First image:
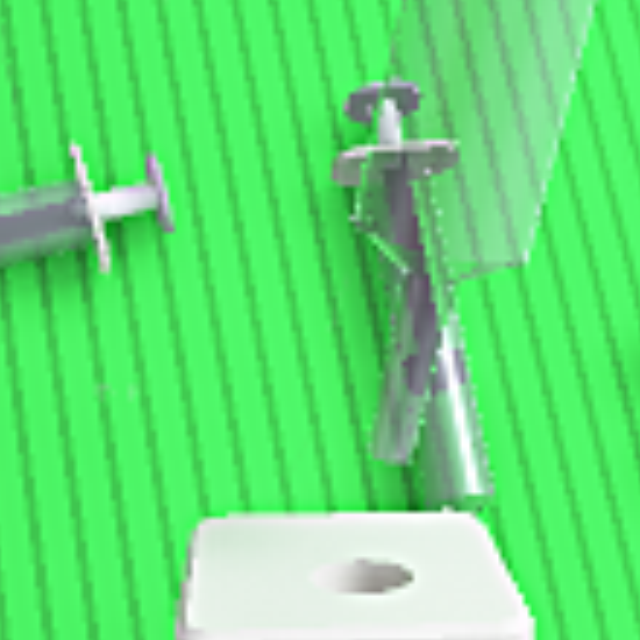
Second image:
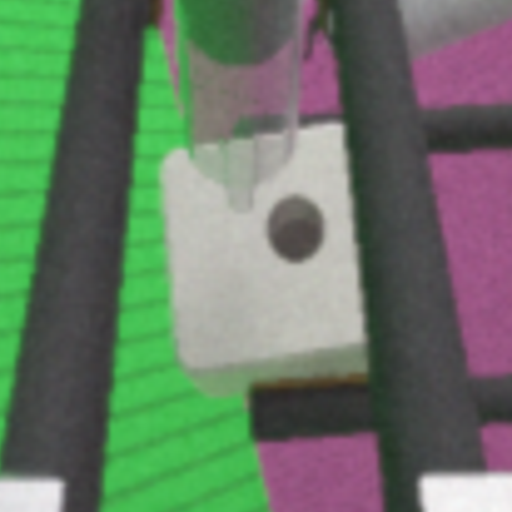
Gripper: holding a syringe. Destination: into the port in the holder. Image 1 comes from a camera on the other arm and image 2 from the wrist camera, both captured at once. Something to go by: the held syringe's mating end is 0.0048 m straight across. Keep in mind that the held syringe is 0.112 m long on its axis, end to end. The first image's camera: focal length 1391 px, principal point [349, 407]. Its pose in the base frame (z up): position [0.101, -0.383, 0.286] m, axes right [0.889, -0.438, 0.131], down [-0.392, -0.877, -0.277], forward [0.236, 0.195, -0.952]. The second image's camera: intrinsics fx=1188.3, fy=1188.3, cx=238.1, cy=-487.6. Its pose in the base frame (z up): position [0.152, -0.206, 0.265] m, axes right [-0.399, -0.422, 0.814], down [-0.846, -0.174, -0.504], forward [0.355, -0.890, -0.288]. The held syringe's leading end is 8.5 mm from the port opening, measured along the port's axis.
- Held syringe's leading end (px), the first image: [388, 454]
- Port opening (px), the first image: [361, 576]
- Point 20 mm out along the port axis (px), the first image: [360, 335]
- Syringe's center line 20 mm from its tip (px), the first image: [443, 227]
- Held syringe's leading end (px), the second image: [240, 199]
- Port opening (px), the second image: [295, 228]
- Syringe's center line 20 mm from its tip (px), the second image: [240, 124]
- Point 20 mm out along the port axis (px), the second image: [288, 195]
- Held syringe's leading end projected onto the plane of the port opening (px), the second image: [245, 213]
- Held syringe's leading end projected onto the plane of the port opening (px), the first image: [388, 549]

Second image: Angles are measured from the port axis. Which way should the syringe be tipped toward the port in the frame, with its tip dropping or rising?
rising

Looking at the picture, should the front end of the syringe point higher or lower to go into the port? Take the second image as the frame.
higher

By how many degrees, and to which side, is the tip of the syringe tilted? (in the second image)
4° to the left

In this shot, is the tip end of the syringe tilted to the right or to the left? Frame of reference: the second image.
It's tilted to the left.

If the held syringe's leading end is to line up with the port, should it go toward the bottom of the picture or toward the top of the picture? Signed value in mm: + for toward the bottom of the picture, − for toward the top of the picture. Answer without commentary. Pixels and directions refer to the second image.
+1.9

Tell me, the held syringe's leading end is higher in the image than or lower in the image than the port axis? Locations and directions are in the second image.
Higher

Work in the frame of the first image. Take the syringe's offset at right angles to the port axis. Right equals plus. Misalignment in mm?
2.3 mm

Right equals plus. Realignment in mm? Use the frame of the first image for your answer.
-2.3 mm

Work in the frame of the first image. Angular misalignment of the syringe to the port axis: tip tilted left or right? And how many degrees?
13° left

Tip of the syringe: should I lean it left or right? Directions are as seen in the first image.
Right.
